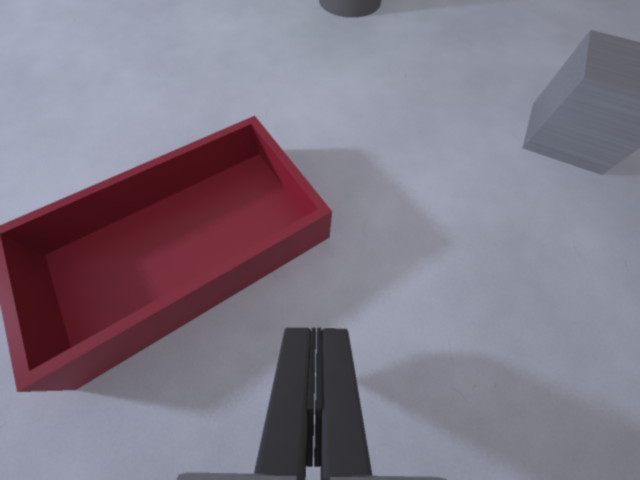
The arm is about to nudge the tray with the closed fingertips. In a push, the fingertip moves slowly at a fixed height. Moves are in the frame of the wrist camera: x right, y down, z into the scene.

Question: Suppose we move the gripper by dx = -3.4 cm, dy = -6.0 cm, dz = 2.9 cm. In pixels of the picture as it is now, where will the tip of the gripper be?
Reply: (240, 189)

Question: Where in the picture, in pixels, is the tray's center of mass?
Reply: (180, 238)

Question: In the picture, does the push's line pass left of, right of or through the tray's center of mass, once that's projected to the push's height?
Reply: Right of it

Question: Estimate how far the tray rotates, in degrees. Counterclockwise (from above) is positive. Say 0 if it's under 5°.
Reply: 34
